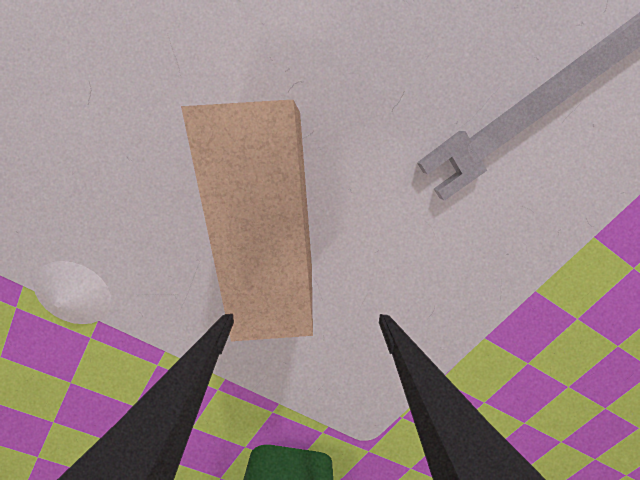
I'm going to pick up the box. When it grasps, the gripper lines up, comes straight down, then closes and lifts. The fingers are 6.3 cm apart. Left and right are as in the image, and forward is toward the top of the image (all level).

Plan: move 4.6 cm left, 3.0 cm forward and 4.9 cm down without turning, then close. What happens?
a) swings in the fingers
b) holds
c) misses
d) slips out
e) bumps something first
e
